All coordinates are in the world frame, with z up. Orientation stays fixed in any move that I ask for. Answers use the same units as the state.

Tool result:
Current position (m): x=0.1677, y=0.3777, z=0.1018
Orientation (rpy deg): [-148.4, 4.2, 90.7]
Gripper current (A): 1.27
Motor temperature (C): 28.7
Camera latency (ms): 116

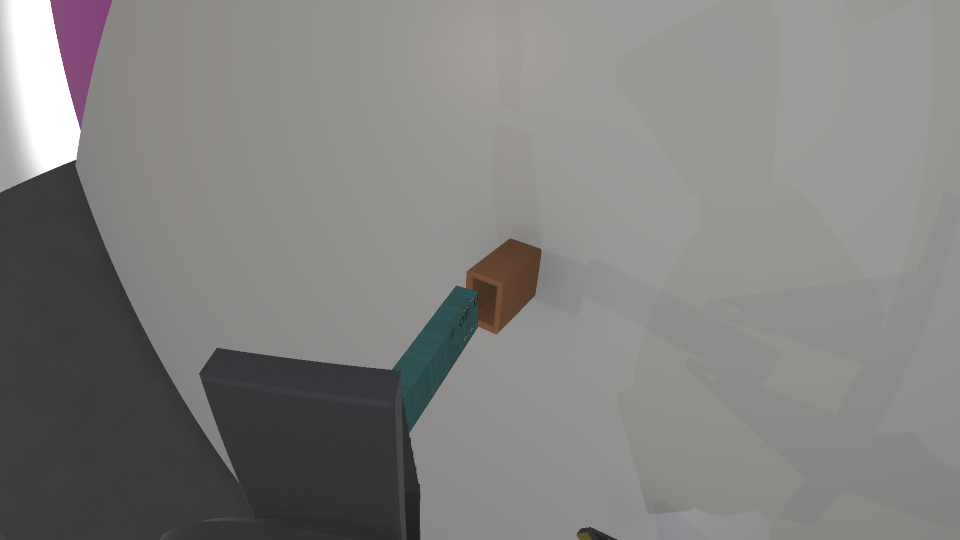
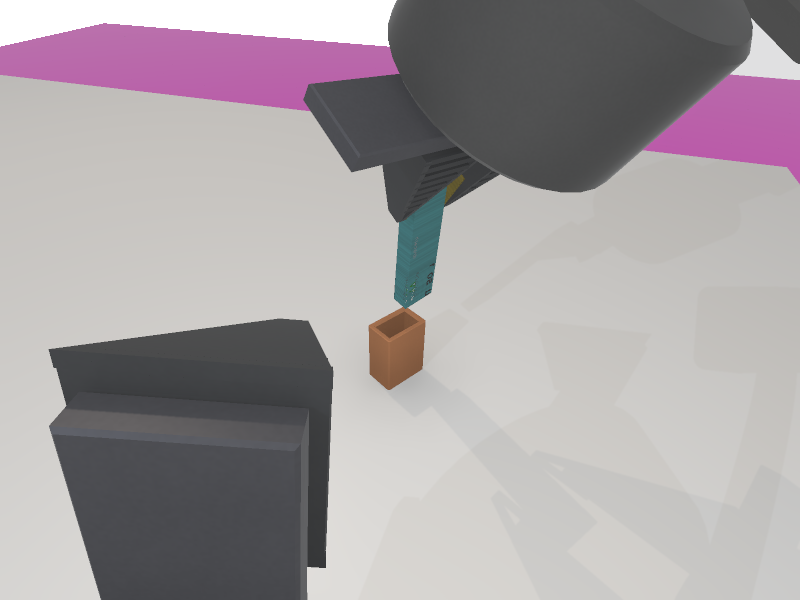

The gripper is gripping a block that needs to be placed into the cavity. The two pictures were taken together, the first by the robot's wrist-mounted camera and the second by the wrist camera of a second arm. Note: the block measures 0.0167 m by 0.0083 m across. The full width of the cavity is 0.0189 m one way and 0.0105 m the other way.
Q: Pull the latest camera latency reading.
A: 116 ms
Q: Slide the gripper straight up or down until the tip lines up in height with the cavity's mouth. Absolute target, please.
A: x=0.1677, y=0.3777, z=0.0886
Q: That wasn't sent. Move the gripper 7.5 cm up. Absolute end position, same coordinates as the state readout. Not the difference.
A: x=0.1677, y=0.3777, z=0.1768
